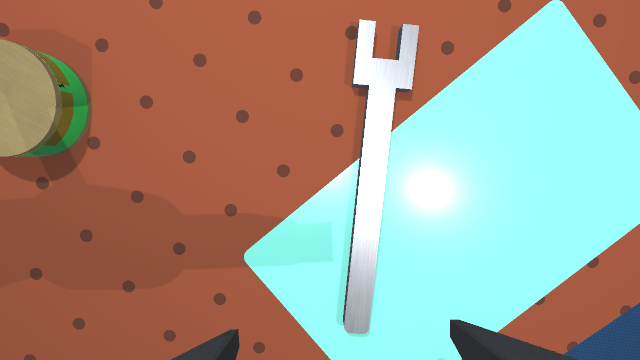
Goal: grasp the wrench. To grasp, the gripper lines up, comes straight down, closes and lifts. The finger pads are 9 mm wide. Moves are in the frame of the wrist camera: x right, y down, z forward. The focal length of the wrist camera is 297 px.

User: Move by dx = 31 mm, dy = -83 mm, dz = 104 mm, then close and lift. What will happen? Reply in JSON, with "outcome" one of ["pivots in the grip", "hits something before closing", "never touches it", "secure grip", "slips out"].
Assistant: {"outcome": "secure grip"}

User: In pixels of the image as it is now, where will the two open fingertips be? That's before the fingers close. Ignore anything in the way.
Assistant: [308, 175] and [432, 170]

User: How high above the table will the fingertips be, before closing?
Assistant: 6 mm

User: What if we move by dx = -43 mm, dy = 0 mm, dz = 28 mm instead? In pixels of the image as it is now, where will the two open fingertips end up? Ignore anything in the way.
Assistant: [180, 312] and [357, 304]

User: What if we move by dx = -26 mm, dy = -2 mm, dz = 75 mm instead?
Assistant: [232, 282] and [372, 275]

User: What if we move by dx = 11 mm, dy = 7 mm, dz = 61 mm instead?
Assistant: [278, 301] and [428, 295]

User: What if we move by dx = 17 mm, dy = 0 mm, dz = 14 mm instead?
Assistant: [275, 324] and [468, 315]
